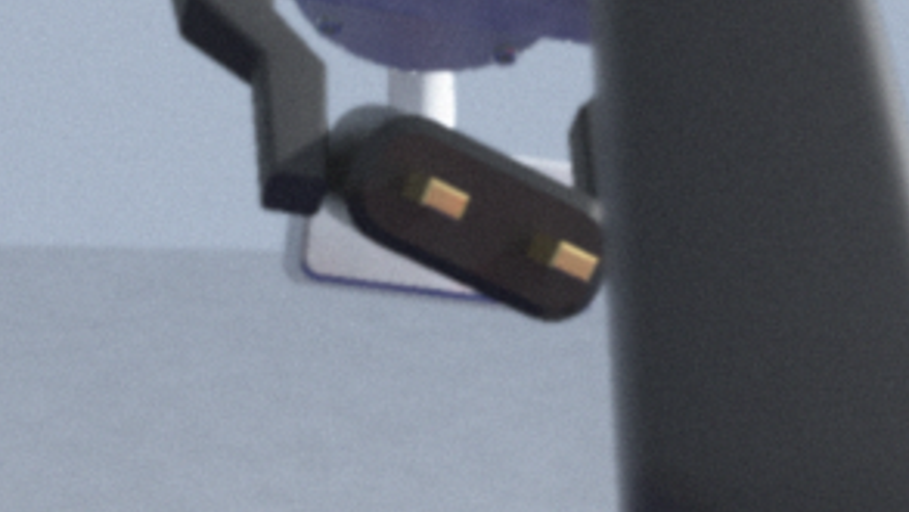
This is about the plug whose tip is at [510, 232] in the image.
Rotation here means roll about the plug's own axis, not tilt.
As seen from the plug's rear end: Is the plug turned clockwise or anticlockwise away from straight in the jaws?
Anticlockwise
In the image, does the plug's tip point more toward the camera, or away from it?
Toward
